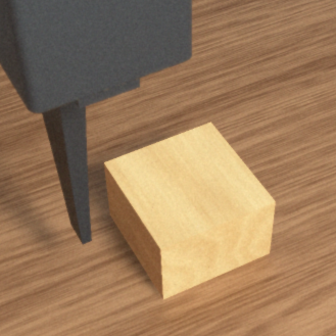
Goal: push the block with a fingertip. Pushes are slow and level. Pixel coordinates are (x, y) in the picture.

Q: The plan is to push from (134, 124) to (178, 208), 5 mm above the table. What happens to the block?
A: It slides along with almost no turn.
